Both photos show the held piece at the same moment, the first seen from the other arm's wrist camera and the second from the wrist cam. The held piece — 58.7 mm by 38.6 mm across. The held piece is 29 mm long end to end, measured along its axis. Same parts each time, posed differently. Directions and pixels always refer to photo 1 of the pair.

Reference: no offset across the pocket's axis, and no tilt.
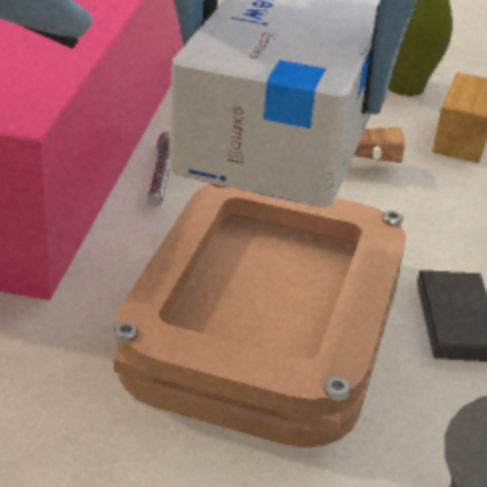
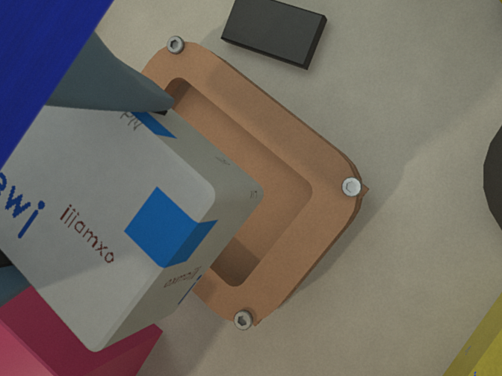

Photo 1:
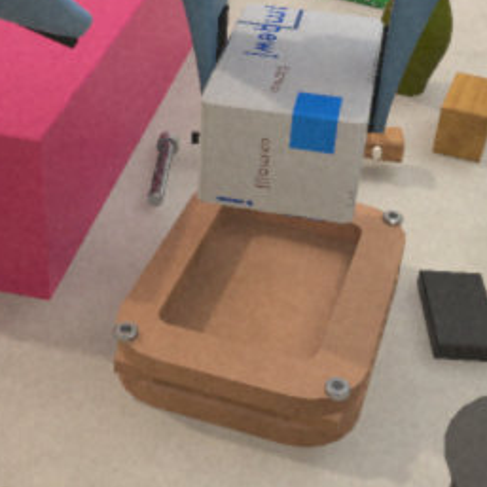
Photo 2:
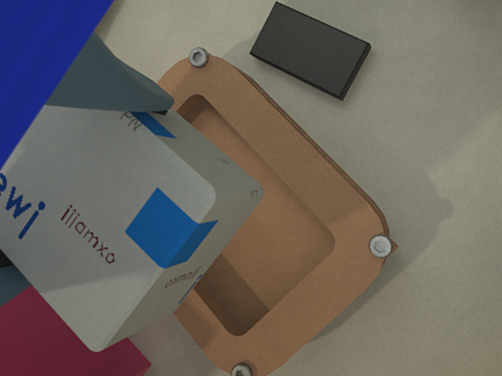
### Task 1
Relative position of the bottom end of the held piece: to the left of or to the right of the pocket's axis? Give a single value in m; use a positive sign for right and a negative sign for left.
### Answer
0.0029
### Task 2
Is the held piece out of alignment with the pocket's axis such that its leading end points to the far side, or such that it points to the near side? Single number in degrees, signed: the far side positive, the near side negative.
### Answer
0.4
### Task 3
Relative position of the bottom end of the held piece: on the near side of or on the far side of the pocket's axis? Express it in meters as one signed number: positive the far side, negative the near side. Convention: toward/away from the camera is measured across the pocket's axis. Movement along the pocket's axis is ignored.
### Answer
0.0137
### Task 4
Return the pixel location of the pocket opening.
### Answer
(266, 269)
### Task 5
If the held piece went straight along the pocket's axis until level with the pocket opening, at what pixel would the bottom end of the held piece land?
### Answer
(280, 241)

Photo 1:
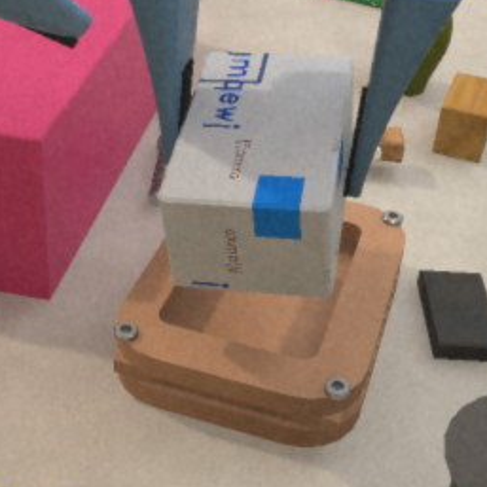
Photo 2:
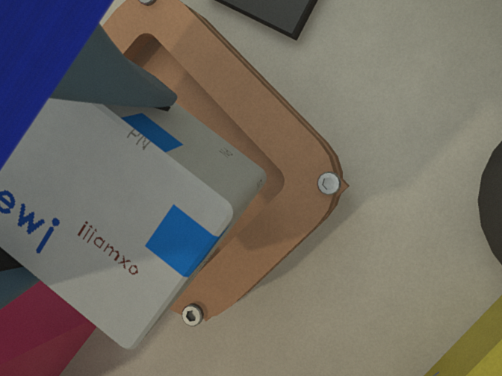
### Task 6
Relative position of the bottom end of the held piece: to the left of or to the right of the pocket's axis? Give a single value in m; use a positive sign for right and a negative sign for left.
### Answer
-0.0011
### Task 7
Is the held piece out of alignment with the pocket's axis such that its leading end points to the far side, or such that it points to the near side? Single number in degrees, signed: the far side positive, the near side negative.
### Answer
9.0
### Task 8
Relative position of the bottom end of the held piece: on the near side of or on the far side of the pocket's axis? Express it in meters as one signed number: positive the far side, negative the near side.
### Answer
-0.0027
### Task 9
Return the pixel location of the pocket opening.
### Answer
(266, 269)
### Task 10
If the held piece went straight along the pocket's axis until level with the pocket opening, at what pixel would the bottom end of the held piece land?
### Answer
(262, 275)

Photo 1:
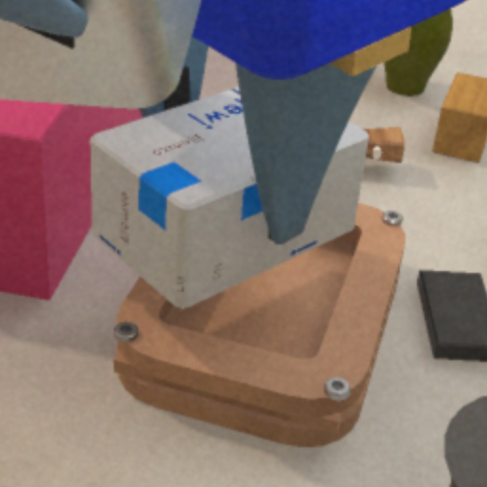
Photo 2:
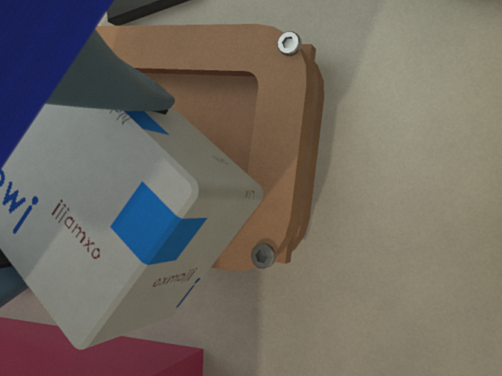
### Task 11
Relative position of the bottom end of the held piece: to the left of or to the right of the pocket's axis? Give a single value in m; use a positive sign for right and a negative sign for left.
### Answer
-0.0118
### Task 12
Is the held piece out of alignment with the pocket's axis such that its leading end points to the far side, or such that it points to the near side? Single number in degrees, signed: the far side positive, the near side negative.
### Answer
-0.7
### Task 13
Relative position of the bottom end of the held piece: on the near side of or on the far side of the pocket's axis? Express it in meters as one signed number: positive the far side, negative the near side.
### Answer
-0.0063
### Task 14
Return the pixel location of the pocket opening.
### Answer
(266, 269)
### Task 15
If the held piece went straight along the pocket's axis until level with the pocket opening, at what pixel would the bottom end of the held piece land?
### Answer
(221, 280)

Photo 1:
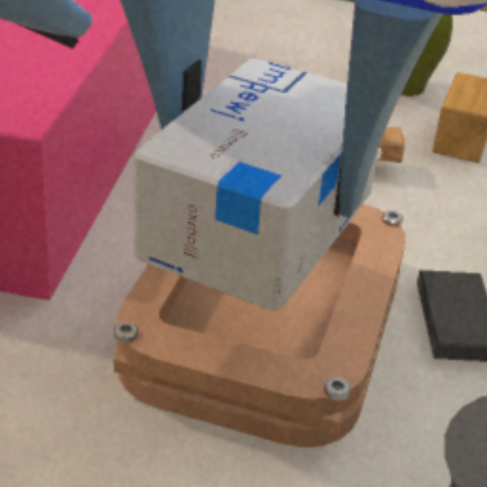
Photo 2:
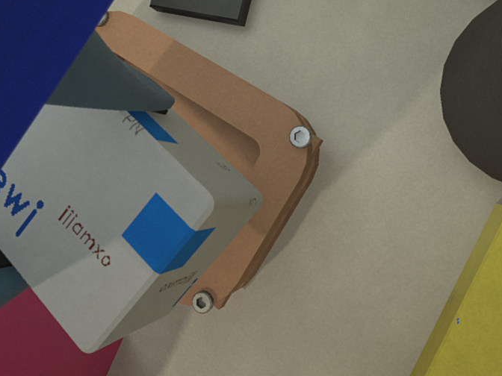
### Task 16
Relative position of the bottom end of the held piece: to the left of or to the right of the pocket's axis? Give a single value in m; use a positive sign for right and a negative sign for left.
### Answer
-0.0032
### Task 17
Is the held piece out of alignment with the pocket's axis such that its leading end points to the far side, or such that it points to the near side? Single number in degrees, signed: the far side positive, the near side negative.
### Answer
0.0
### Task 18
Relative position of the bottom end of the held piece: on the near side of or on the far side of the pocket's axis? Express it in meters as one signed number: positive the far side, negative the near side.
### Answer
-0.0124
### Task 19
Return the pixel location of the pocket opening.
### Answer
(266, 269)
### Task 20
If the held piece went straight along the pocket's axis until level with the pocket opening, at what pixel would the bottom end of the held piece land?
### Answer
(251, 297)
